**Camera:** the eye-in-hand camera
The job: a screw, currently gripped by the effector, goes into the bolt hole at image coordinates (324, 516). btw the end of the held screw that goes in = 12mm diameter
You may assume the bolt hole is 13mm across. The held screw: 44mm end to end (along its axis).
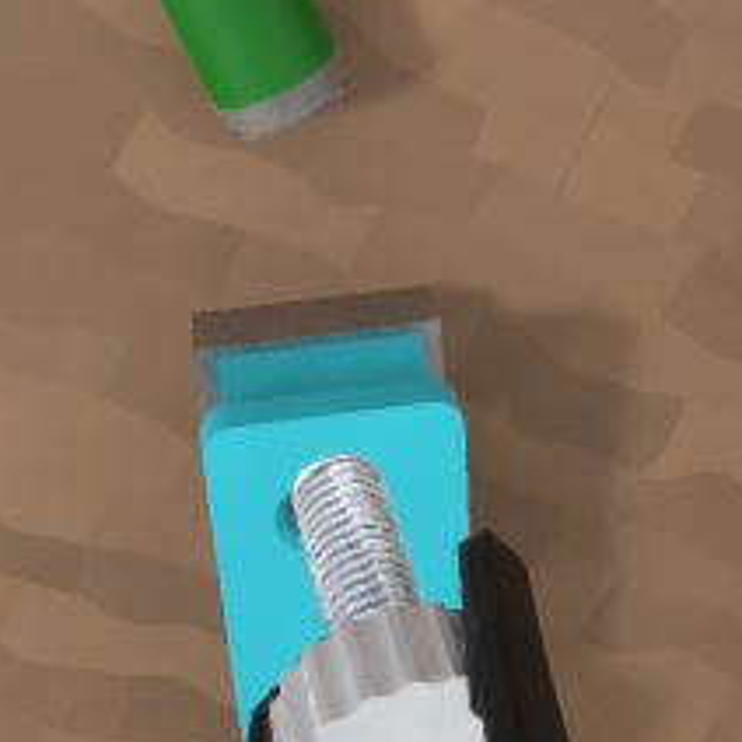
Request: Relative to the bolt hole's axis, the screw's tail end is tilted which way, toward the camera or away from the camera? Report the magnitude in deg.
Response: away, 7 degrees

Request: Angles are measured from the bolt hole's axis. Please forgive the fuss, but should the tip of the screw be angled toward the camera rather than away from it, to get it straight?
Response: No

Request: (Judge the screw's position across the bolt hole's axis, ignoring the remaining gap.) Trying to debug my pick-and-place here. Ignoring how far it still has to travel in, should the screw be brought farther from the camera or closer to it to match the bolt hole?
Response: Farther

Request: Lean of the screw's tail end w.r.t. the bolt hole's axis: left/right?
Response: right

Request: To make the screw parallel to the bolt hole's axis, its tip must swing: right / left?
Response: right

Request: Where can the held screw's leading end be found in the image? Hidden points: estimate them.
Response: [336, 485]

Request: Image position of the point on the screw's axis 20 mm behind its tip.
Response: [371, 603]

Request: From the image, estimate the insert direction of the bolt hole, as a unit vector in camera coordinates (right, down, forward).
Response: [-0.14, -0.47, 0.87]

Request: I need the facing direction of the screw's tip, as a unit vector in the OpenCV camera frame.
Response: [-0.23, -0.56, 0.80]

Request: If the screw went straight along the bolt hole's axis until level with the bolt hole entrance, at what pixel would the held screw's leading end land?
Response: [308, 323]

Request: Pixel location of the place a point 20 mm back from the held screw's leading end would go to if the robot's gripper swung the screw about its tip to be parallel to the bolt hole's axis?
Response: [354, 590]

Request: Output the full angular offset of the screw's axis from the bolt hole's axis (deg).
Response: 9 degrees
